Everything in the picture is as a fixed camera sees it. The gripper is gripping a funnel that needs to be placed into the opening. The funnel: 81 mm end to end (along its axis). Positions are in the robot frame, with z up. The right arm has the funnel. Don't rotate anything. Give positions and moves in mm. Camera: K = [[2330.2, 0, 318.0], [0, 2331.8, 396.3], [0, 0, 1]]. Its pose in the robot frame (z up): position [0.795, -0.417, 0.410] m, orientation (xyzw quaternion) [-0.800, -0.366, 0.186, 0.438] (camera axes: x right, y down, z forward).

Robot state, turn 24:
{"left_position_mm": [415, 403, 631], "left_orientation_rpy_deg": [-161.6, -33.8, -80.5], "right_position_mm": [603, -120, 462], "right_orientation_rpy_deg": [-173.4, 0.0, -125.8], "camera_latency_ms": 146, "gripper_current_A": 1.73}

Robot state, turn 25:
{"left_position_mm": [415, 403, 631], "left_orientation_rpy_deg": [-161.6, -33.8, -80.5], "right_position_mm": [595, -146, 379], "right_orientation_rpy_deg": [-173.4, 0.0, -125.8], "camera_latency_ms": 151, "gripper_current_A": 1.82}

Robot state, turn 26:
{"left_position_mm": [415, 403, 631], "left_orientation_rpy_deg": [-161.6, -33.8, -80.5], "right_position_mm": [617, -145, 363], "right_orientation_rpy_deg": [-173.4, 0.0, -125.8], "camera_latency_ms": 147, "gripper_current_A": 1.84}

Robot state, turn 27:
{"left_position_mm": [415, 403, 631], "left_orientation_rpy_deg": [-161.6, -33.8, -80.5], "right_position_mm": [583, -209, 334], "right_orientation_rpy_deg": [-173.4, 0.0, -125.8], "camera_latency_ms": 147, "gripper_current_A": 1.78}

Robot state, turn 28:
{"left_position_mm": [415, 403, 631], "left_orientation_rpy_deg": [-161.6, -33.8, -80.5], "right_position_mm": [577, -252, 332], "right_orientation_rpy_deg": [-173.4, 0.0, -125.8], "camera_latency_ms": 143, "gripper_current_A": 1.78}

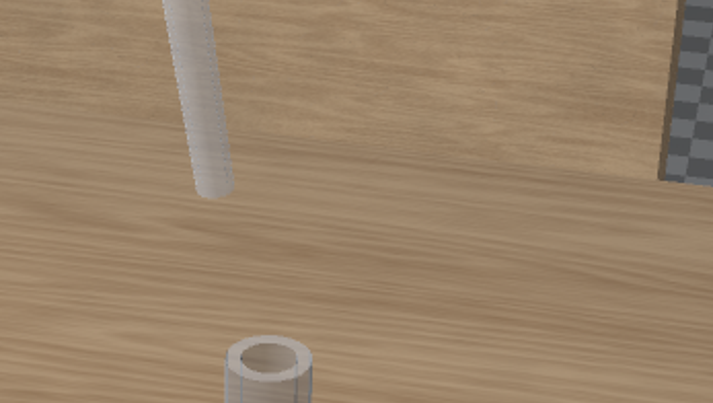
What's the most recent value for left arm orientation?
[-161.6, -33.8, -80.5]

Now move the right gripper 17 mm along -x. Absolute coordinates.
[560, -252, 332]
